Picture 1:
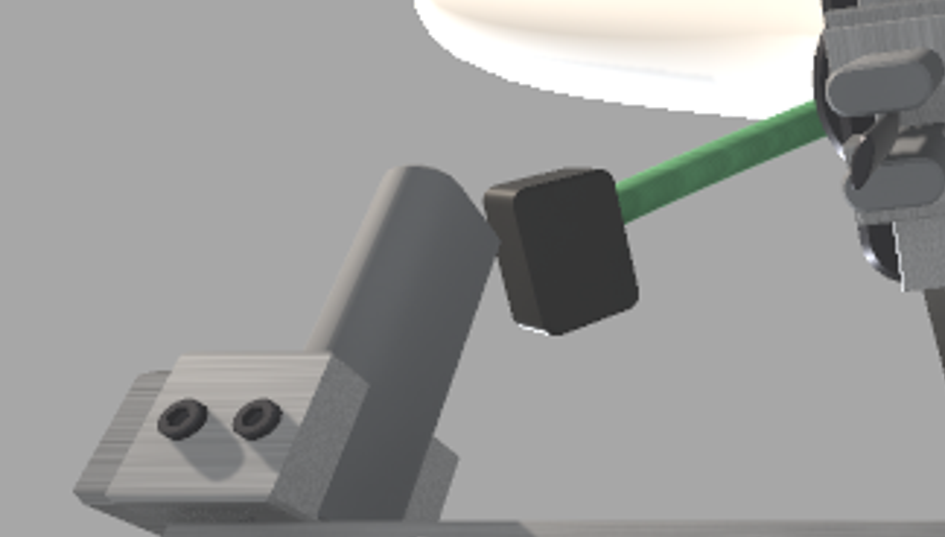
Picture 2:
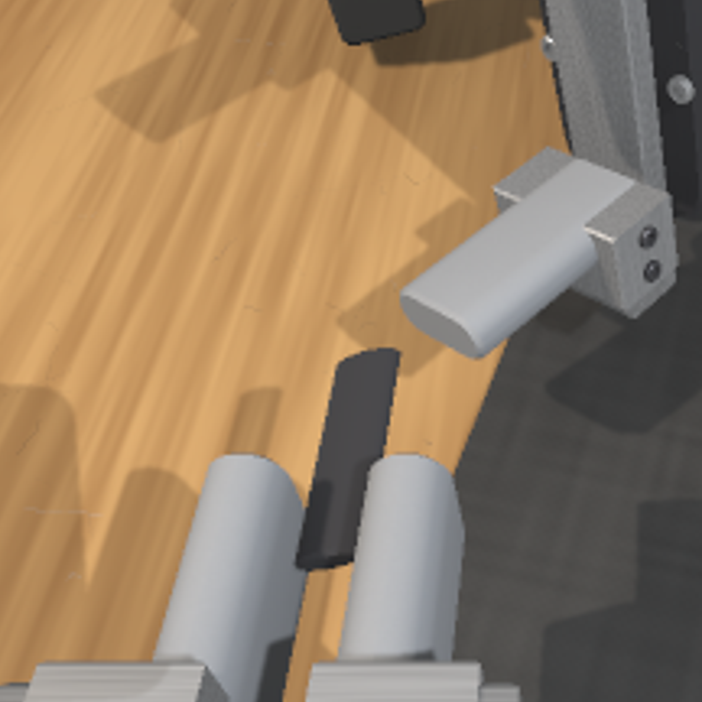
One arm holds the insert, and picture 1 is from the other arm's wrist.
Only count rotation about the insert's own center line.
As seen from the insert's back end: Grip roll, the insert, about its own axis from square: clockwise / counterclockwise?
Counterclockwise
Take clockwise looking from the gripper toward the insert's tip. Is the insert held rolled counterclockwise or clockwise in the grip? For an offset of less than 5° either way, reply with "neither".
Counterclockwise
